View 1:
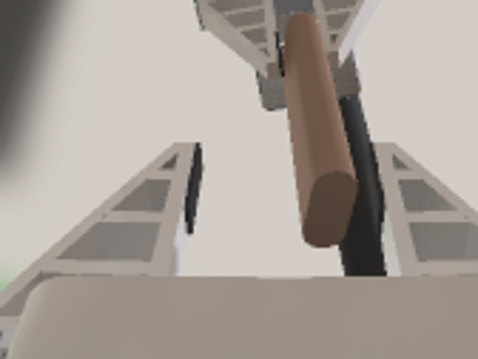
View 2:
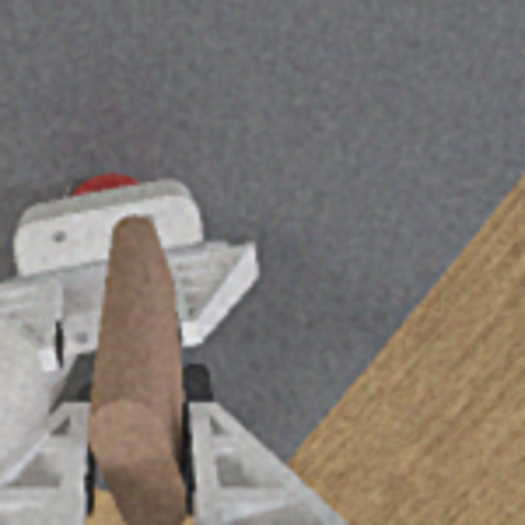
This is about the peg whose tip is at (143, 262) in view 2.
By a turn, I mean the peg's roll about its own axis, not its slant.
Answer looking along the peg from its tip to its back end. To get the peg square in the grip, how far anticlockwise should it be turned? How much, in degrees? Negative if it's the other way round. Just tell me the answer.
18
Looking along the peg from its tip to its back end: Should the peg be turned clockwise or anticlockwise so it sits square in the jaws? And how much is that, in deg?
18 degrees anticlockwise
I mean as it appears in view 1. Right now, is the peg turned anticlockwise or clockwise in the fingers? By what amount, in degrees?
18 degrees clockwise
